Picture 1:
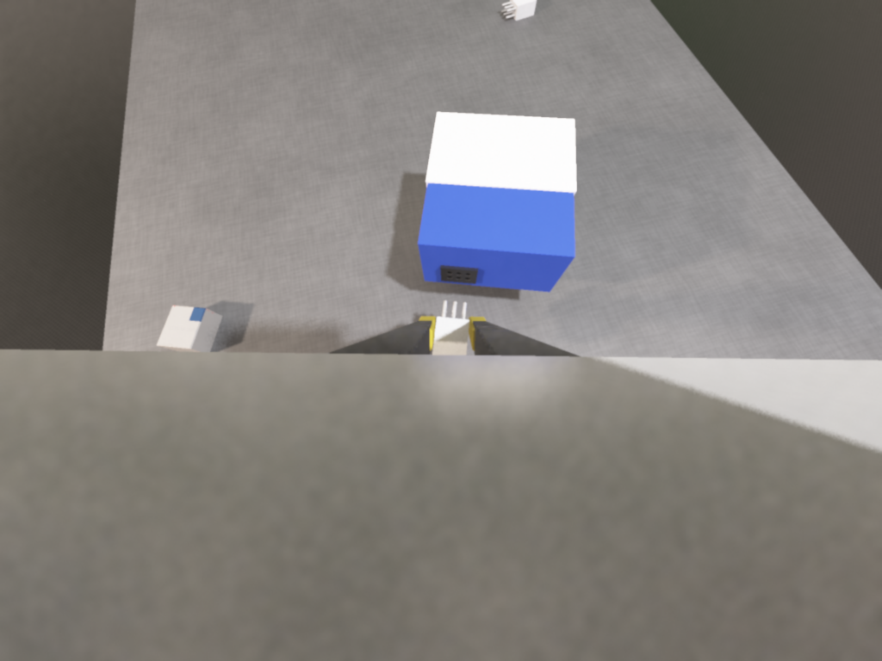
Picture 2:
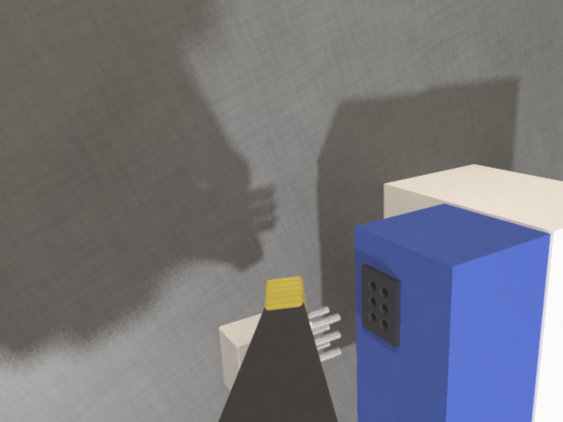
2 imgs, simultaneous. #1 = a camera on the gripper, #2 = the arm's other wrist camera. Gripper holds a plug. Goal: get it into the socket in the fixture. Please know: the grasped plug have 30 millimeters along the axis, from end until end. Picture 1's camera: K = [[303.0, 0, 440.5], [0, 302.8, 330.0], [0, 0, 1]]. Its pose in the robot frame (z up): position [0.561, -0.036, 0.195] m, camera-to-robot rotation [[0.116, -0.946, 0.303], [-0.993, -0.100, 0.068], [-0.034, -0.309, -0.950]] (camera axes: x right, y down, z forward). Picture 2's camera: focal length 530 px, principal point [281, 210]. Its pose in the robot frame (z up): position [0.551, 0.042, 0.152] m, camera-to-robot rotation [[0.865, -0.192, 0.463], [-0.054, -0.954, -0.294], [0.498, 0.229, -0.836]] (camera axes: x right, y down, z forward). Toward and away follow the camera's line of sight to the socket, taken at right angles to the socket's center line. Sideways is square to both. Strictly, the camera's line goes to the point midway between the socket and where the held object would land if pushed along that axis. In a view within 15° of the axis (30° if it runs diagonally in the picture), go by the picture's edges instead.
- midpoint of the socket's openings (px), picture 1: [458, 276]
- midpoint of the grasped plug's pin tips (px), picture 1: [455, 304]
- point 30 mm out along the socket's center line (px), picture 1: [453, 326]
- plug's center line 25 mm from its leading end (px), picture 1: [450, 350]
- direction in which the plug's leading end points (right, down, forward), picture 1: [0.12, -0.95, 0.30]
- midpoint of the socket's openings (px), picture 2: [378, 305]
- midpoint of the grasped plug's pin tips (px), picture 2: [333, 330]
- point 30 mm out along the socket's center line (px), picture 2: [289, 336]
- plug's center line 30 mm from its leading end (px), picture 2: [230, 366]
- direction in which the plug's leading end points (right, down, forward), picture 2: [0.87, -0.19, 0.46]
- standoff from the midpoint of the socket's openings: 18.7 mm
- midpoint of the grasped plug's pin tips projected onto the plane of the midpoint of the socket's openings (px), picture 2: [387, 310]
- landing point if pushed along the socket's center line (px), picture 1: [458, 272]

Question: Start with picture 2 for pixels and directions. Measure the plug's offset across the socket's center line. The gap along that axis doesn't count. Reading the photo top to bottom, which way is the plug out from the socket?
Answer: Toward the bottom

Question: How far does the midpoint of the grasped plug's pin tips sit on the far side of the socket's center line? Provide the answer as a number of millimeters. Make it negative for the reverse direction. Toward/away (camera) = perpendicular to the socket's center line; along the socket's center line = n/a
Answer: -3.3

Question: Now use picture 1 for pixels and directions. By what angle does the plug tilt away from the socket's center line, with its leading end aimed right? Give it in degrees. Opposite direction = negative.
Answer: 0
